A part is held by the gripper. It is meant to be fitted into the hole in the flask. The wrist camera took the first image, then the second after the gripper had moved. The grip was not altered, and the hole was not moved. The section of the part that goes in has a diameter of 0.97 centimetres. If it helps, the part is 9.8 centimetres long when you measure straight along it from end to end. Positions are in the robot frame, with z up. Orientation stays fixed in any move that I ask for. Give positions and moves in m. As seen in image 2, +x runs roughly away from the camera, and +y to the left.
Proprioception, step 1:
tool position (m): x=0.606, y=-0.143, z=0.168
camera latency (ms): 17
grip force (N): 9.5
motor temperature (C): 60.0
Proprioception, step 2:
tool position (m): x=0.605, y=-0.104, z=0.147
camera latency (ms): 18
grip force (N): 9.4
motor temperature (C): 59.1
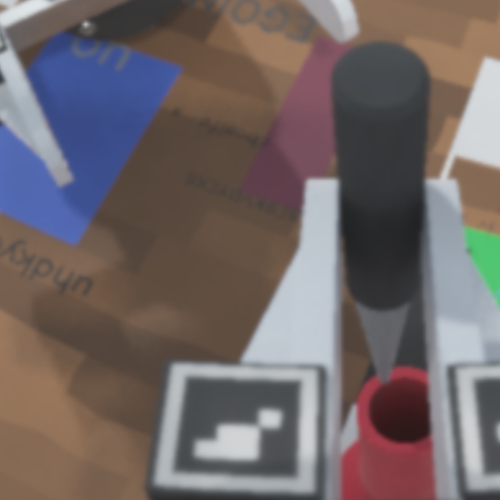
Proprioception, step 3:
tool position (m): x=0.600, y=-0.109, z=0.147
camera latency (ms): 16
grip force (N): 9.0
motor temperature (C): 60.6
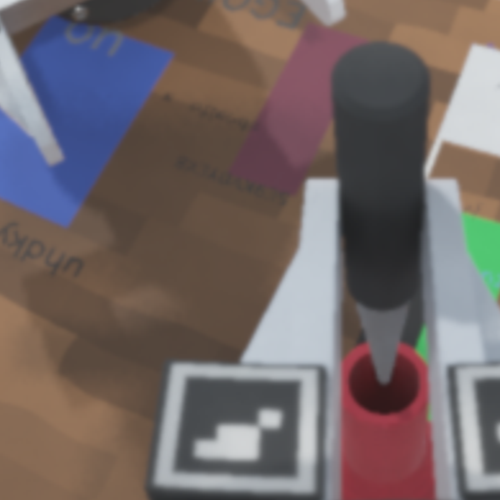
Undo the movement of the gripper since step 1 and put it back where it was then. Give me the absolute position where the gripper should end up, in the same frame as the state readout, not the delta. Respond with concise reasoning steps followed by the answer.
Now at x=0.600, y=-0.109, z=0.147
Move by x=0.006, y=-0.034, z=0.021
x: 0.600 + 0.006 = 0.606
y: -0.109 - 0.034 = -0.143
z: 0.147 + 0.021 = 0.168
So: x=0.606, y=-0.143, z=0.168
